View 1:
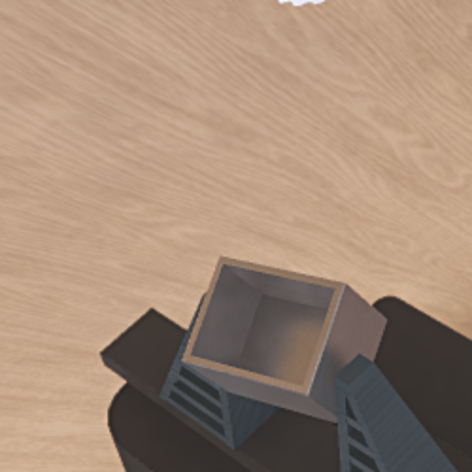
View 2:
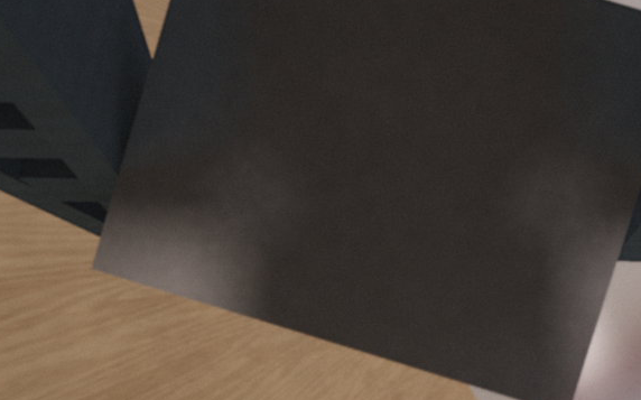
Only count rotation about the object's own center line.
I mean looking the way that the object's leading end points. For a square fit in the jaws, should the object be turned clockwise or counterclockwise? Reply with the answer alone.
Counterclockwise
